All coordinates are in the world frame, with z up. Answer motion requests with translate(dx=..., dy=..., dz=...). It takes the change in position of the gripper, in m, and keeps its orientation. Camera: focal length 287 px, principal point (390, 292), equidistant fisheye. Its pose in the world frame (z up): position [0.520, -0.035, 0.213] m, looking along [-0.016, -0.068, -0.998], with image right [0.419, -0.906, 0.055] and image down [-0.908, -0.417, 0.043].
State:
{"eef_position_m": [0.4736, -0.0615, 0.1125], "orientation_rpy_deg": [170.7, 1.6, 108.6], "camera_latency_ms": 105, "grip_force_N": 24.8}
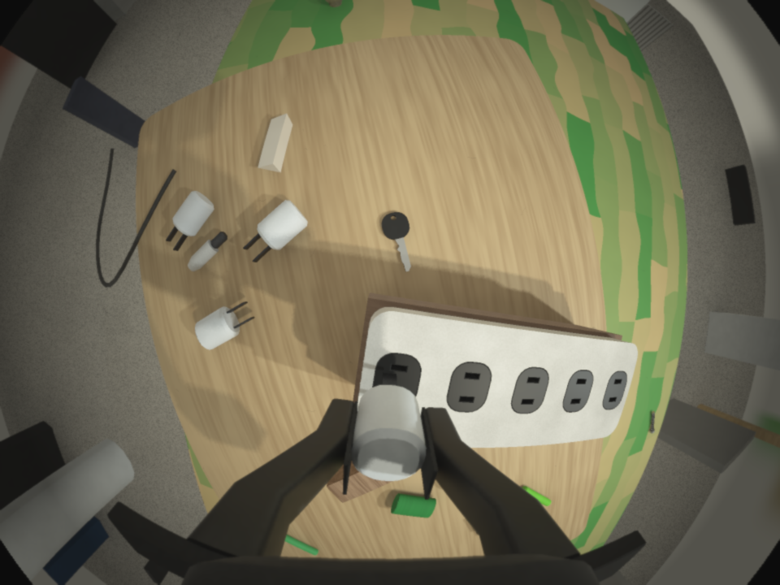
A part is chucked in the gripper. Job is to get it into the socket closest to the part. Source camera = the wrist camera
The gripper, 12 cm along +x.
translate(dx=0.1200, dy=0.0000, dz=0.0000)
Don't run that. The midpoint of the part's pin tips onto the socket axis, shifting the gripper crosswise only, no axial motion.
translate(dx=0.0033, dy=-0.0032, dz=0.0000)
